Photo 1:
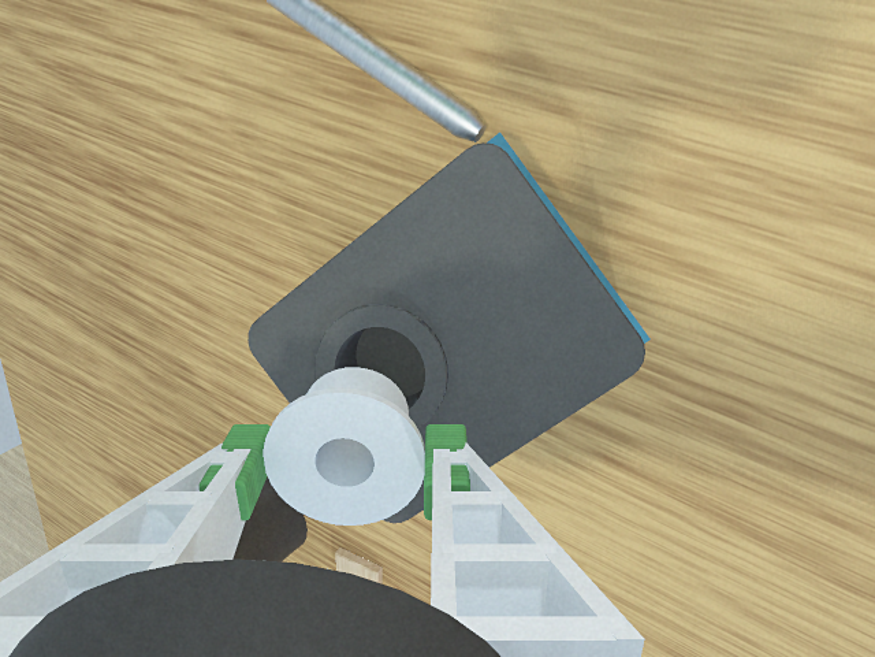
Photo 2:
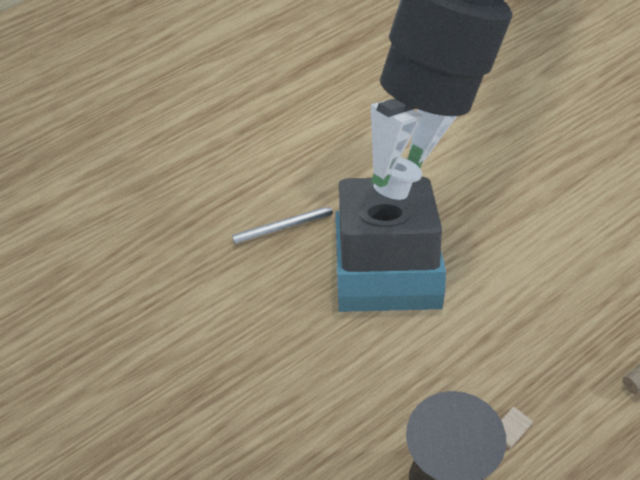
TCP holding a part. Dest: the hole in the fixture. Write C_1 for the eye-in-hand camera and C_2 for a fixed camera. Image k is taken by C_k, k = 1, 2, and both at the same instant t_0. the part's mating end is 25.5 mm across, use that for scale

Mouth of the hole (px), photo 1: (379, 373)
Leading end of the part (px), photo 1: (356, 413)
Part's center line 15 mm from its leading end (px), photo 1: (347, 451)
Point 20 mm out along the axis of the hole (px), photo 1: (357, 393)
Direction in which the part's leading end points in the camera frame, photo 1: [0.00, -0.41, 0.91]
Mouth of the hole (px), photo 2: (384, 212)
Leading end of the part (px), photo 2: (390, 189)
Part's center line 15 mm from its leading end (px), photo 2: (397, 171)
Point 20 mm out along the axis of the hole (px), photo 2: (385, 187)
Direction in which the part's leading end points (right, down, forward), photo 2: [-0.26, 0.82, 0.51]
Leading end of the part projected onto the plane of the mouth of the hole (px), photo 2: (390, 214)
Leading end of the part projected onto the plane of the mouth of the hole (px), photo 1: (378, 390)

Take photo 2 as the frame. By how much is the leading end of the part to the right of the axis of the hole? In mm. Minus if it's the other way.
4

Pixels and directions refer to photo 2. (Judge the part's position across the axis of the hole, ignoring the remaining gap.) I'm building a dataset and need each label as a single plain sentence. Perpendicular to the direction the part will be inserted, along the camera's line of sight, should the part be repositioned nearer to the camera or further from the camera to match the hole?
It should be repositioned further from the camera.

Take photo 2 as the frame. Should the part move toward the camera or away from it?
away

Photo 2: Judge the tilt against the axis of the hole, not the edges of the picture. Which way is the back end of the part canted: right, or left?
It's canted right.

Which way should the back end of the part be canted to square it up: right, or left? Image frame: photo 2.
It should be canted left.

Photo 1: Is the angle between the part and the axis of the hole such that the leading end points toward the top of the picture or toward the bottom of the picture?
Up

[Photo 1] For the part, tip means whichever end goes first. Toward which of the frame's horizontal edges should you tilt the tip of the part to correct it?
Toward the bottom edge
